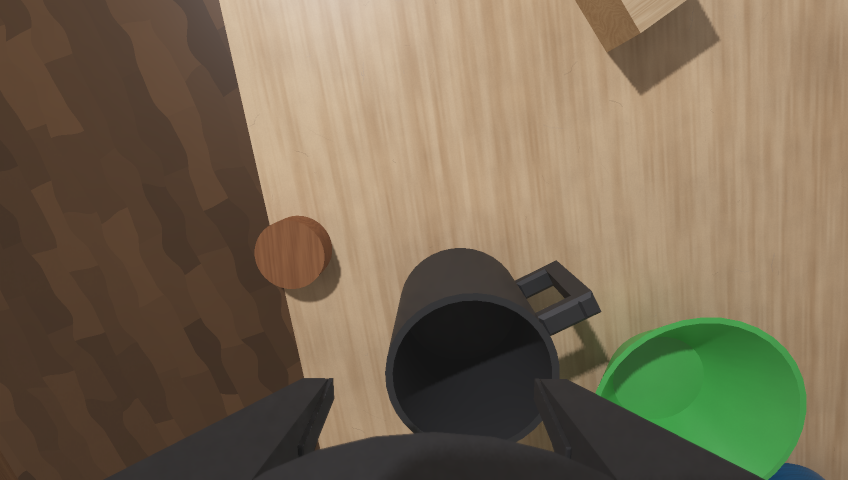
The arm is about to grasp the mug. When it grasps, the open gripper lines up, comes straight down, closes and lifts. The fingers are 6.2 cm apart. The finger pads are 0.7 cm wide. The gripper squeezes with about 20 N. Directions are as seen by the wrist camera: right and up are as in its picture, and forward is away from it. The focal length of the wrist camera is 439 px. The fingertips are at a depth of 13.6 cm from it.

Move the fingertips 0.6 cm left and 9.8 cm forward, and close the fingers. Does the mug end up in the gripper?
Yes.

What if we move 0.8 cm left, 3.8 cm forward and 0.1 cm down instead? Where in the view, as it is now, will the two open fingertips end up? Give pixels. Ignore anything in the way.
(332, 359) and (489, 359)

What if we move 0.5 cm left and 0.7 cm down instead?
(319, 409) and (518, 410)

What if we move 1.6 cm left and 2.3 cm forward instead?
(303, 366) and (474, 367)

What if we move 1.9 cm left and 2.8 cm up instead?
(274, 299) and (473, 298)
